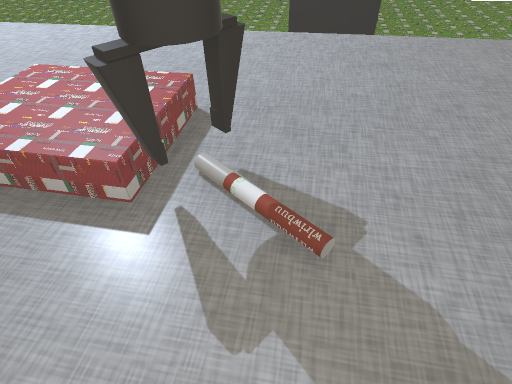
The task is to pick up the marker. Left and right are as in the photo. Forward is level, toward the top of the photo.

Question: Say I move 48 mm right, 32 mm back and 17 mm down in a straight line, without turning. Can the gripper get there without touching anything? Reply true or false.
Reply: true
